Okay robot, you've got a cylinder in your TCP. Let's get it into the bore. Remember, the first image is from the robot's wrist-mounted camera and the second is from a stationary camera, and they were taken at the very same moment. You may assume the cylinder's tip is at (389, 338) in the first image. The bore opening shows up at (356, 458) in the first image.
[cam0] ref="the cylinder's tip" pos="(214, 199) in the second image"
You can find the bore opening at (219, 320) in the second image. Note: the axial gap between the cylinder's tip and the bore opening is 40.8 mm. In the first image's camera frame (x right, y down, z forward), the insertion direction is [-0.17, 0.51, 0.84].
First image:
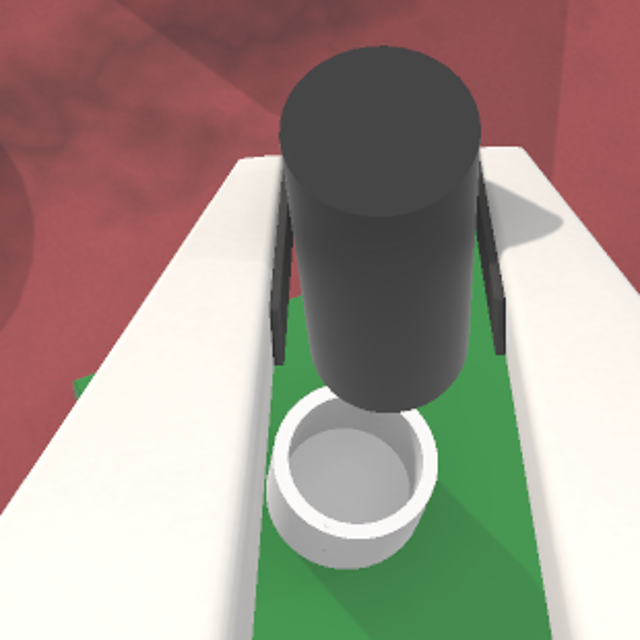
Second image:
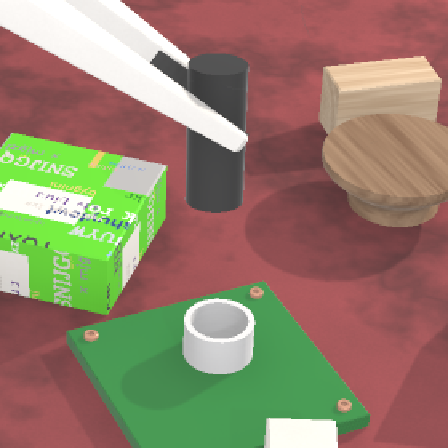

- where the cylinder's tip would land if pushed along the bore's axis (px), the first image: (342, 482)
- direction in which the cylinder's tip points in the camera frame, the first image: [-0.01, 0.51, 0.86]

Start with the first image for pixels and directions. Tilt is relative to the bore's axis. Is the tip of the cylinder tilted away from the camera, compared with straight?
Yes

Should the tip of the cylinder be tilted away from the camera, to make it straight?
No
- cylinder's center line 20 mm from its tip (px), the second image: (216, 132)

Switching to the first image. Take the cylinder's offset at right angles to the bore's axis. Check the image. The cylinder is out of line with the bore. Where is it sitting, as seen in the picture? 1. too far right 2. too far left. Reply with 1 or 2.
2

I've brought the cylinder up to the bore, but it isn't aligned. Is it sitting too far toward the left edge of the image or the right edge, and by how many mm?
The left edge, 1 mm

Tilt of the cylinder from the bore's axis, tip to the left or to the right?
right
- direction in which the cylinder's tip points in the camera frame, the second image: [-0.05, 0.87, 0.48]
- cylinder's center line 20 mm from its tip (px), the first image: (385, 244)

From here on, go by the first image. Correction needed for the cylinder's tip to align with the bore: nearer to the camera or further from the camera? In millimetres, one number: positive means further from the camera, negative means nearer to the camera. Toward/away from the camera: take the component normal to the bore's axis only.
4

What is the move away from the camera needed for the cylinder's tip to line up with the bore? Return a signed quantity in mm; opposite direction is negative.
4
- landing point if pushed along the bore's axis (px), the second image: (208, 316)
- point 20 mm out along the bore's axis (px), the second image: (222, 264)
